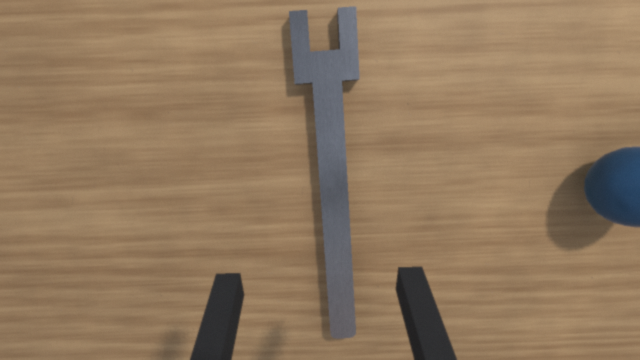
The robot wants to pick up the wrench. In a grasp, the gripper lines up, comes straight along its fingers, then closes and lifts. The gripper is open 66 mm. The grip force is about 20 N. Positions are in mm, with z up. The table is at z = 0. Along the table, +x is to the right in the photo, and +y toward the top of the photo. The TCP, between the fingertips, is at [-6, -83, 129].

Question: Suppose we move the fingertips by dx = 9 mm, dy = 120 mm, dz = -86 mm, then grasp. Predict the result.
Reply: The fingers miss it, and close on air.

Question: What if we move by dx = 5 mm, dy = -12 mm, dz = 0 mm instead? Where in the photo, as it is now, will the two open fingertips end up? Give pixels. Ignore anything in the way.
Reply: [255, 309] and [407, 304]

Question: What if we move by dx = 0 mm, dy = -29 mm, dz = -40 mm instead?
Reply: [259, 297] and [377, 293]

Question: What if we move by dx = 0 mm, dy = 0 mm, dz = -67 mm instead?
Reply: [264, 231] and [371, 228]

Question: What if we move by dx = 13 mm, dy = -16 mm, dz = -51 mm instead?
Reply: [284, 267] and [398, 263]

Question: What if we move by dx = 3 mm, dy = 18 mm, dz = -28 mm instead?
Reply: [257, 224] and [390, 219]

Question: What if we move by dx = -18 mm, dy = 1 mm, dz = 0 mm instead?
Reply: [199, 282] and [354, 277]

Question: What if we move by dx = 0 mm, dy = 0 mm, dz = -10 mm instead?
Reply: [246, 273] and [391, 268]
